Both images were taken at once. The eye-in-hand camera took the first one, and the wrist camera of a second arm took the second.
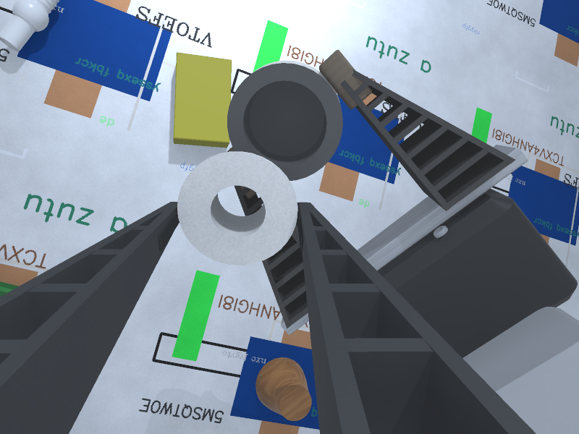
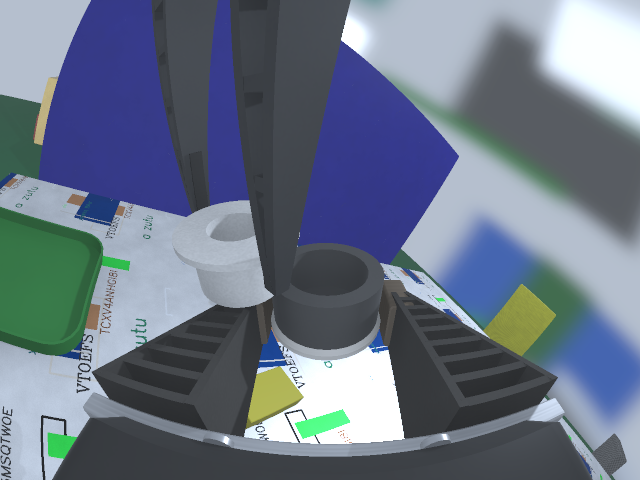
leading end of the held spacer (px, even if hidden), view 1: (241, 193)
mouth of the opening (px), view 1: (284, 124)
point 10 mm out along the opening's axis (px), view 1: (283, 128)
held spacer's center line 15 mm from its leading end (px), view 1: (238, 207)
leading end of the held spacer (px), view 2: (242, 277)
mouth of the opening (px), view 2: (327, 269)
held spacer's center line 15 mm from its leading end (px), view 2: (236, 236)
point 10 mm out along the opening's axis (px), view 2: (327, 243)
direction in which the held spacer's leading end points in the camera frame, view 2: [-0.05, 0.85, 0.52]
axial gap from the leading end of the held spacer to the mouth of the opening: 1.3 mm
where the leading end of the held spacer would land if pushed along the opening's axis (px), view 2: (242, 280)
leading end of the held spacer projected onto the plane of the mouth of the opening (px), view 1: (242, 192)

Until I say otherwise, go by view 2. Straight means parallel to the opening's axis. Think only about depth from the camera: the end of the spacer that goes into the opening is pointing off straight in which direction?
Away from the camera

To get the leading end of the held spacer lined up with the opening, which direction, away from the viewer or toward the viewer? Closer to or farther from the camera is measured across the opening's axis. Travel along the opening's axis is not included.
away

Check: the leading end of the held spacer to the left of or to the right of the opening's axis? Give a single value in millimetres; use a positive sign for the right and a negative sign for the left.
-28.1

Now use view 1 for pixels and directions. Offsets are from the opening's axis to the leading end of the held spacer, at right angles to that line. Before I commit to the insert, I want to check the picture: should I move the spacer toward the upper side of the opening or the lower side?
Move it toward the upper side in the picture.

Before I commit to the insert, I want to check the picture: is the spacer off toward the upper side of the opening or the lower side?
It's off toward the lower side in the picture.
